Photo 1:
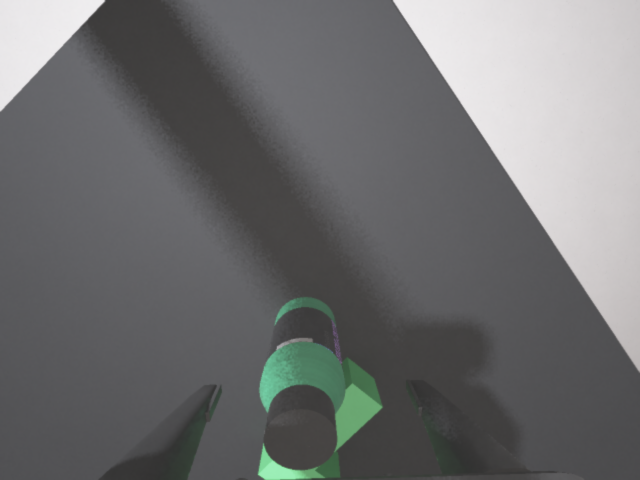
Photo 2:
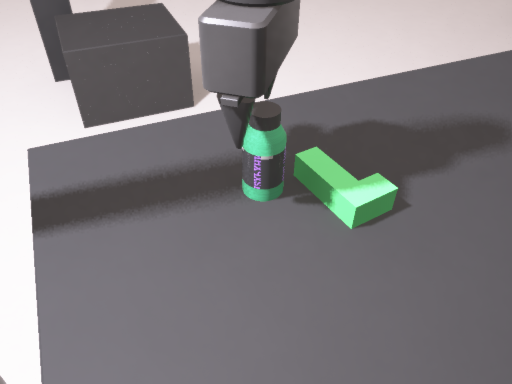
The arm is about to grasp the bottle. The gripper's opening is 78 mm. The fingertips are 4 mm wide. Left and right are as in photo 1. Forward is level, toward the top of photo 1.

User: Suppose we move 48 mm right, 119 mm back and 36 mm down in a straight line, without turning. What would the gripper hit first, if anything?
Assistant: Nothing
